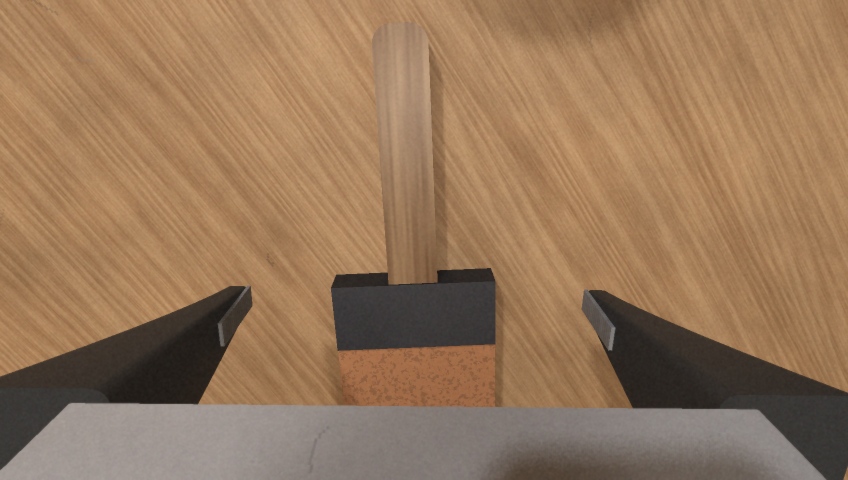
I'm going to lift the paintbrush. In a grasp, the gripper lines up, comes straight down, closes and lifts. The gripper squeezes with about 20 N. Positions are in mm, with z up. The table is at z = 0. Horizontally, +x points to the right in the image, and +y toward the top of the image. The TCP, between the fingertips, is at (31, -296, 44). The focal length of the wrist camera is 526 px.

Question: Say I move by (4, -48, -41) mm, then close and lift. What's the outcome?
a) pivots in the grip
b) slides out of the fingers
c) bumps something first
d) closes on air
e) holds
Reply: e

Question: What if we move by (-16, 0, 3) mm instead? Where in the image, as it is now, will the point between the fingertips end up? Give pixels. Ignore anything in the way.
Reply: (364, 302)

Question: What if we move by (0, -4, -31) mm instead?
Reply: (418, 270)

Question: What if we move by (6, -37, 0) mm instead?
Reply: (436, 400)

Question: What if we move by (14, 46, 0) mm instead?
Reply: (467, 144)

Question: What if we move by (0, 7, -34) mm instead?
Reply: (418, 239)

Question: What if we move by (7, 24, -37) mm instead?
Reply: (438, 191)

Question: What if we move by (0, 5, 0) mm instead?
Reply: (417, 282)

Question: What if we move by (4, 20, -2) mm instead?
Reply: (431, 233)
